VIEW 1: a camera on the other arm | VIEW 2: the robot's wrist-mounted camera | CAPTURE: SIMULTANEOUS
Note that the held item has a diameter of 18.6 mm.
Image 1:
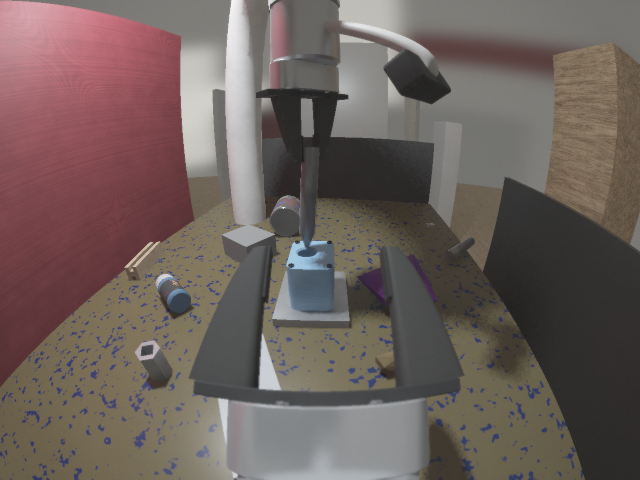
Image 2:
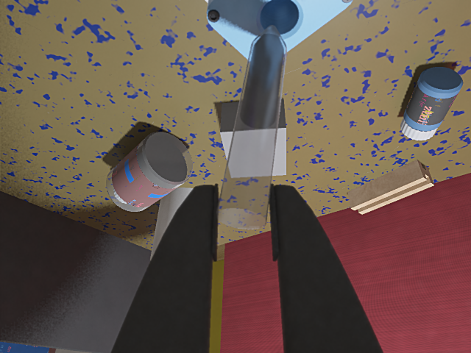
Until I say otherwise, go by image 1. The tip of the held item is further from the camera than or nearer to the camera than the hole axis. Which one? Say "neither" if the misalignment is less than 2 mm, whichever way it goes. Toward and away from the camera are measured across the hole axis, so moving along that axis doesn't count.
Further
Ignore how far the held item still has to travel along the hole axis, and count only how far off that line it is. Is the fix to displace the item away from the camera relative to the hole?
No
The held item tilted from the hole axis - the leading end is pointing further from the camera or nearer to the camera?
Nearer
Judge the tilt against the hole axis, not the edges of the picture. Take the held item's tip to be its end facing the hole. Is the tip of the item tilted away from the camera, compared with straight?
No
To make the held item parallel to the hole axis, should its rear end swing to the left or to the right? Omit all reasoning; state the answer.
Left
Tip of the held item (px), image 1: (306, 247)
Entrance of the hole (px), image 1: (306, 251)
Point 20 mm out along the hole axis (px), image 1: (306, 235)
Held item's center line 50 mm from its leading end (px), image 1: (308, 203)
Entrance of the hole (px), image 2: (279, 19)
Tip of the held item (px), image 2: (271, 29)
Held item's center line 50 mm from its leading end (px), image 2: (260, 97)
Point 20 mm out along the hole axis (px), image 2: (281, 42)
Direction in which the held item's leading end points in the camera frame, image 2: [0.16, -0.85, 0.50]
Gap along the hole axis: 3 mm
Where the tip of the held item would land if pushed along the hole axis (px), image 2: (271, 26)
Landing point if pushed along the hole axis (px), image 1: (306, 249)
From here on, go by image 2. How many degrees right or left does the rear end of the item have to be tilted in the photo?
8° right.
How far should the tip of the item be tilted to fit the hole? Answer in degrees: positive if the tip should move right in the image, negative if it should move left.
-8°
